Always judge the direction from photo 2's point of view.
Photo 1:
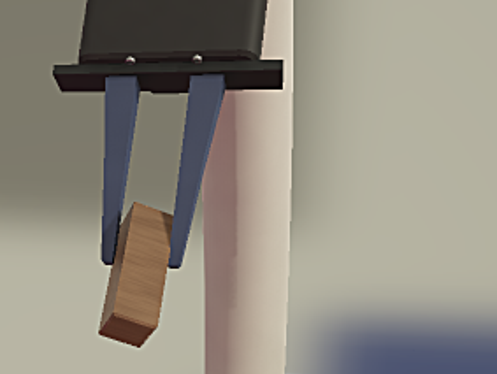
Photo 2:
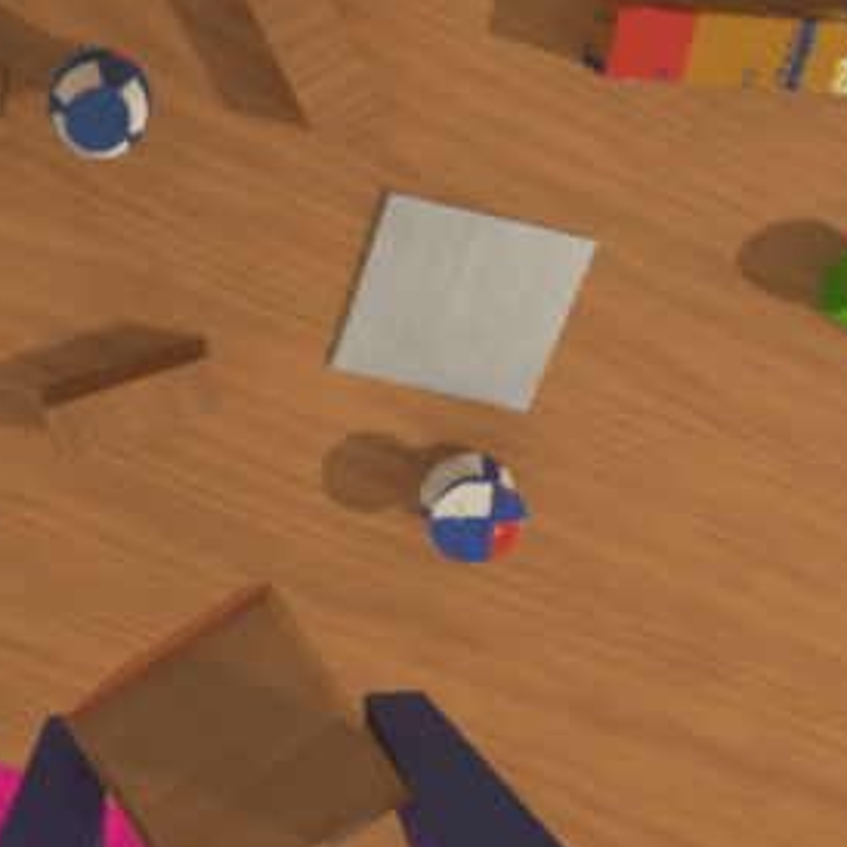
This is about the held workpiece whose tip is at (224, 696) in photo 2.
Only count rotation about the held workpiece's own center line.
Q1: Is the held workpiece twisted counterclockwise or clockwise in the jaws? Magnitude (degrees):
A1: Counterclockwise, 29°
